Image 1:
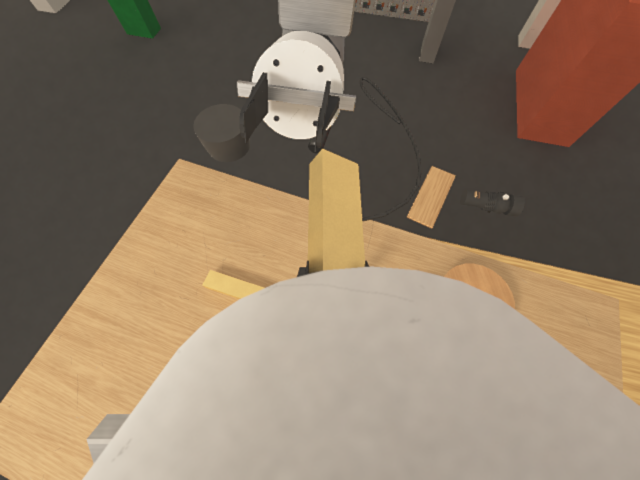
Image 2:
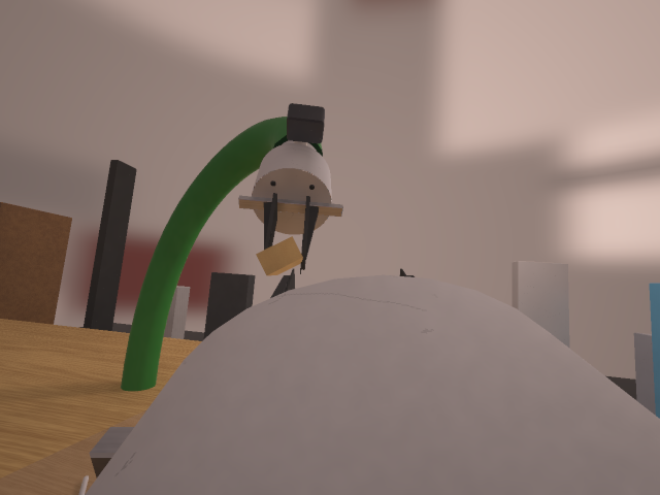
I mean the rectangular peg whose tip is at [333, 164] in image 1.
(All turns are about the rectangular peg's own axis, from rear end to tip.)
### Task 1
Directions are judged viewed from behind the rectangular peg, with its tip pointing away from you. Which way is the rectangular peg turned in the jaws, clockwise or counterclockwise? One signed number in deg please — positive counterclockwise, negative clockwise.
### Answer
-31
